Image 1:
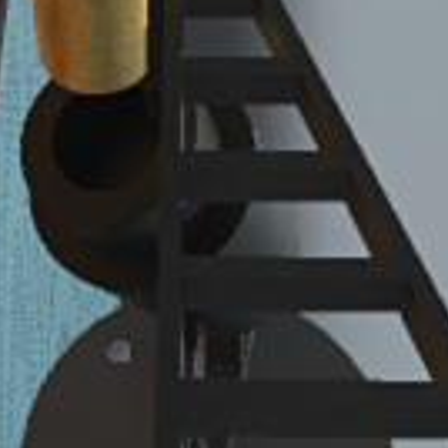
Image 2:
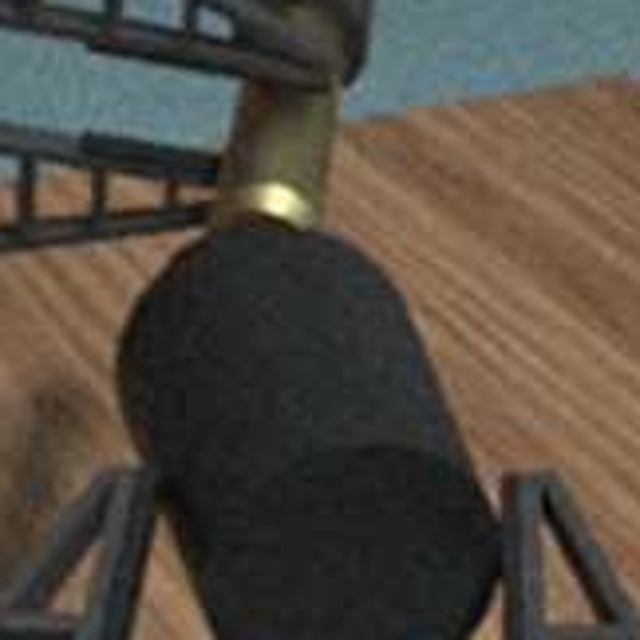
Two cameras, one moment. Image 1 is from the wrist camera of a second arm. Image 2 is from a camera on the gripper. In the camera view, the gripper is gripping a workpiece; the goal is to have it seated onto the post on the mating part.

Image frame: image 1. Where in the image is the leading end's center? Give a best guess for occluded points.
(105, 134)
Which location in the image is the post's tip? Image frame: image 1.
(98, 56)
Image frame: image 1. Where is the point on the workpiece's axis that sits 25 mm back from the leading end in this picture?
(165, 196)
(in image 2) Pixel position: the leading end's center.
(248, 321)
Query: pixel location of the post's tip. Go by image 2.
(263, 243)
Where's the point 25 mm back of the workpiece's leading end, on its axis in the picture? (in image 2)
(289, 420)
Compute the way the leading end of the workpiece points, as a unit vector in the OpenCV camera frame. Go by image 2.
[-0.25, -0.48, 0.84]
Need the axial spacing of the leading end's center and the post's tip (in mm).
15.6
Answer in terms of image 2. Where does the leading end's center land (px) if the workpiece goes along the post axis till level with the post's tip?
(263, 242)
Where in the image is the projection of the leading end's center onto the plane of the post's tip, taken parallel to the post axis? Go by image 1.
(99, 56)
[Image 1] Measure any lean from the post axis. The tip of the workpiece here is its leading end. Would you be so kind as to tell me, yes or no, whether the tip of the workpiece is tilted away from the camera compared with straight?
No
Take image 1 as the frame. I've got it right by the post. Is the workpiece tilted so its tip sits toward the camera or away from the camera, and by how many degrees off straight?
Tip toward the camera, 12°
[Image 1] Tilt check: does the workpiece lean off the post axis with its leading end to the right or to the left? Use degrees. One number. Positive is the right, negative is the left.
-18
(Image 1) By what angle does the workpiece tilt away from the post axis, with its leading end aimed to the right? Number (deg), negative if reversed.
-18
